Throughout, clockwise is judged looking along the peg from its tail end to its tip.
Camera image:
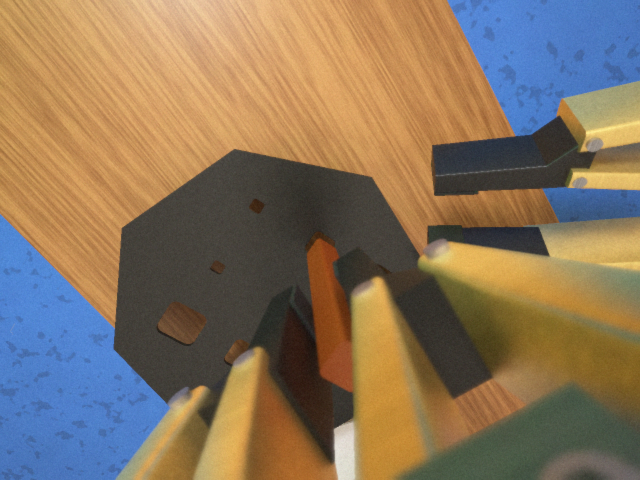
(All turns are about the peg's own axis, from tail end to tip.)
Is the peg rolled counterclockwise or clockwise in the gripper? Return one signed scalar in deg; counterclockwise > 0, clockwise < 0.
+25
